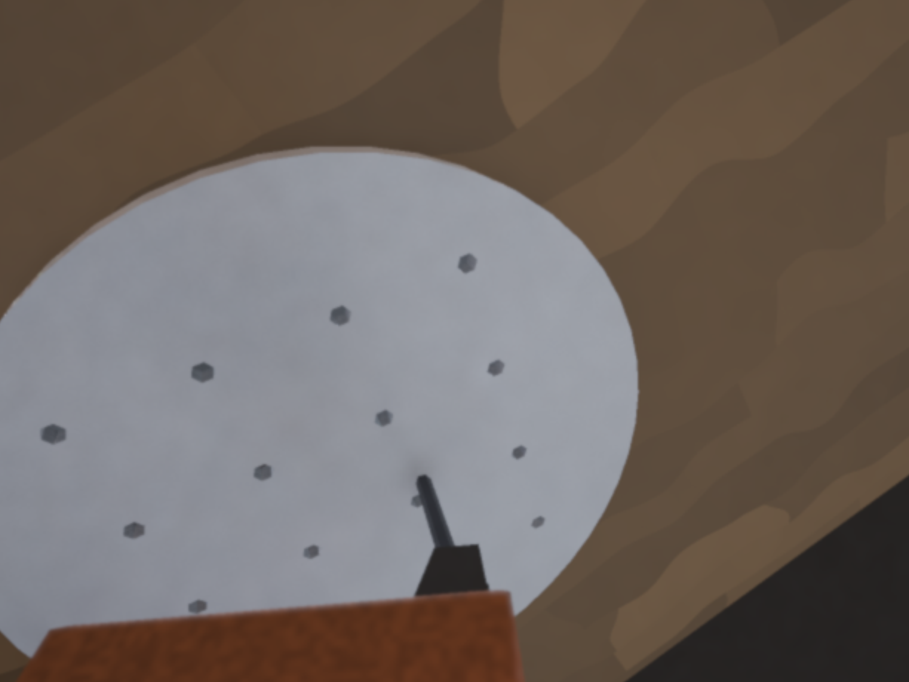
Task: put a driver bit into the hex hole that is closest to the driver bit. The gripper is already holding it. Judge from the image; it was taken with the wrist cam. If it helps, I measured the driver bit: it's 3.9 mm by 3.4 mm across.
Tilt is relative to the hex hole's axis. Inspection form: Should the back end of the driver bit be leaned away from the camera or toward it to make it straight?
The back end should be leaned 16° away from the camera.
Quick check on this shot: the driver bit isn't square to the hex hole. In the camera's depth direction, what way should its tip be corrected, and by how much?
Toward the camera, 16°
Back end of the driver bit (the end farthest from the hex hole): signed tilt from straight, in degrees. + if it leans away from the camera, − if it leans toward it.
-16°
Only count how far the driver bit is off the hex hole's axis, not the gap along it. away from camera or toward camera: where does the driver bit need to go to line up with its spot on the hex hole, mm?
away from camera, 6 mm
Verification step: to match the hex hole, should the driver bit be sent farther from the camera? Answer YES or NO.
YES
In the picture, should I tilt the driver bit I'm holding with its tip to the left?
Yes
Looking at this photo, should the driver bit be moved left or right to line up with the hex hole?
It should be moved left.
